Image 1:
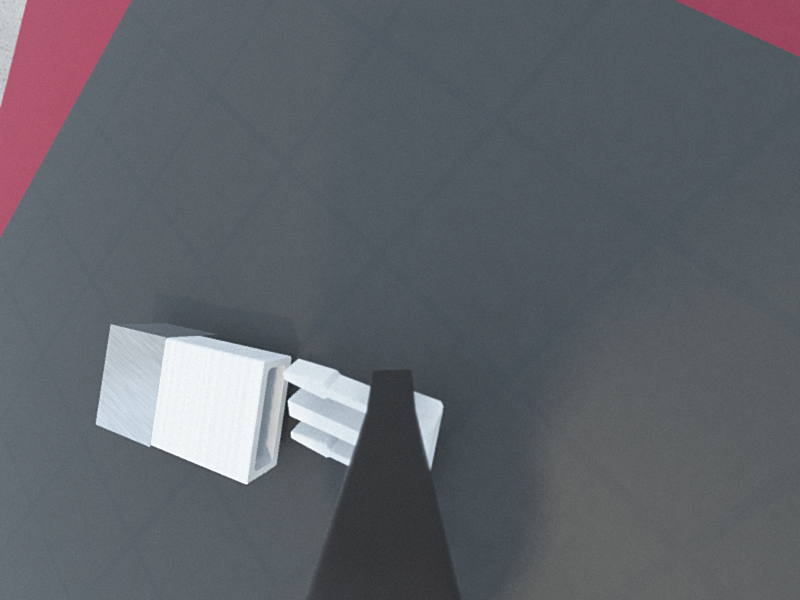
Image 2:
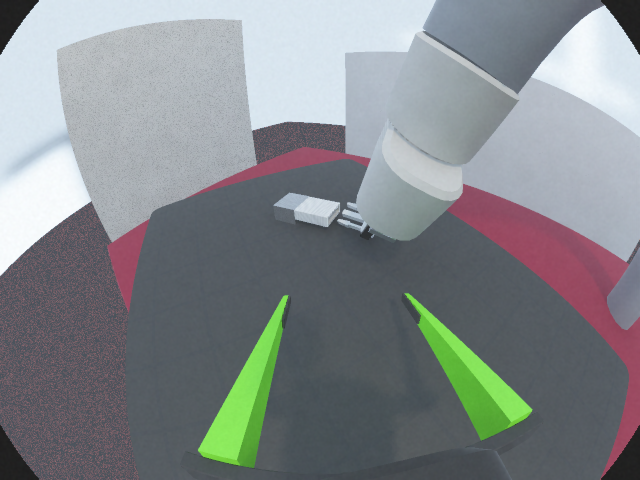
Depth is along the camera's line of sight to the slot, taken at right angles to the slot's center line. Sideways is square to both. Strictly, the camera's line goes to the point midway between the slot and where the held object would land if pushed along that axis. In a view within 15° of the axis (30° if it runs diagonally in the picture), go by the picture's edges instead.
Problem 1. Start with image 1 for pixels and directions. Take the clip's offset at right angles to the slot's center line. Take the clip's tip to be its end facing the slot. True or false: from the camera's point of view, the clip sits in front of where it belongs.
True
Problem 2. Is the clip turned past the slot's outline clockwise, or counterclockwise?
counterclockwise
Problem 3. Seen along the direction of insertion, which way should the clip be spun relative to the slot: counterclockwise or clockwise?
It should be spun clockwise.
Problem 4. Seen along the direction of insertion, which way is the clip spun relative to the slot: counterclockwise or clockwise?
It's spun counterclockwise.
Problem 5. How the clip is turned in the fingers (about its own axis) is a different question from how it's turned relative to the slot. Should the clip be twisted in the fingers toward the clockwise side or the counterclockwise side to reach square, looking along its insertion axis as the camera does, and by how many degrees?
the clockwise side, 7 degrees
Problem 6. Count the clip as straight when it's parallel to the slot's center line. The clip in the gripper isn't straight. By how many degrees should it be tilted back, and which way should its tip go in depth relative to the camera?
4°, tip away from the camera
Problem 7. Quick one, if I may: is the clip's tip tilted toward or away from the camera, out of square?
Toward
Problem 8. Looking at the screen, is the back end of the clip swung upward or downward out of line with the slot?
downward
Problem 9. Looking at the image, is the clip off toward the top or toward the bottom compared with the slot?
It's off toward the top of the image.
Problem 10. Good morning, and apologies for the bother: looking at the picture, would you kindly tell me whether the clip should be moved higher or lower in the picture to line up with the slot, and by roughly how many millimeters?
Lower, by 6.7 mm
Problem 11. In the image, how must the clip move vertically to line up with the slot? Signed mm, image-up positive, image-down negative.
-6.7 mm
